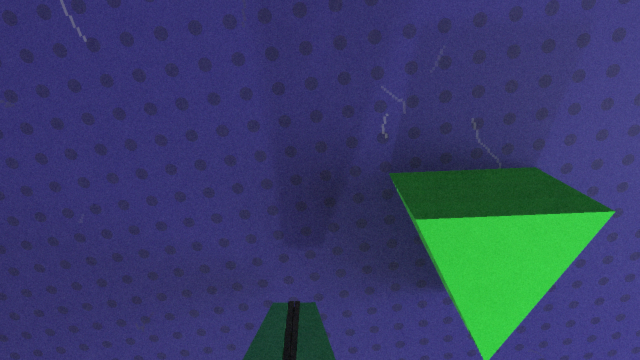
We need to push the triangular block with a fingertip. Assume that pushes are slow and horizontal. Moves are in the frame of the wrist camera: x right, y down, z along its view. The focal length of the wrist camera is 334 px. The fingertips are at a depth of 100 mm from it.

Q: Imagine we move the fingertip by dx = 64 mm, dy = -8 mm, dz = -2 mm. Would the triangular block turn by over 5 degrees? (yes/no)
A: yes

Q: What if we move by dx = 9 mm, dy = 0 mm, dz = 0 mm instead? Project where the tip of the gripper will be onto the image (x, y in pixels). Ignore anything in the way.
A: (325, 311)

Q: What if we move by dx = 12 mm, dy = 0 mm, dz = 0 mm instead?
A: (334, 311)
